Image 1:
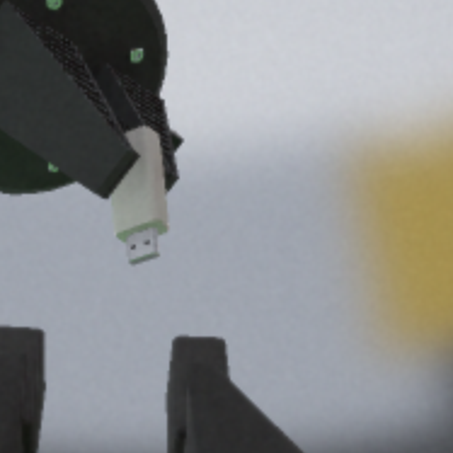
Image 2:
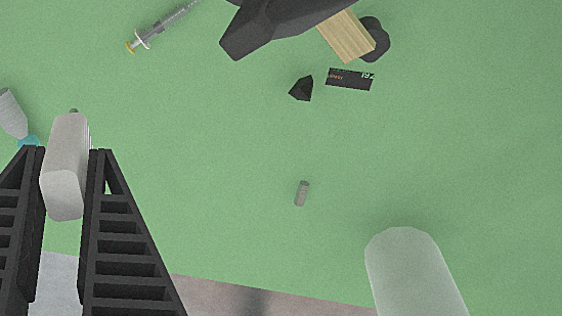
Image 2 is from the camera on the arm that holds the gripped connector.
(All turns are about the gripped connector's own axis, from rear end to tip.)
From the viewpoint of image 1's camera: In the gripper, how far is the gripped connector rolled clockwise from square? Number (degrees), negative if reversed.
12
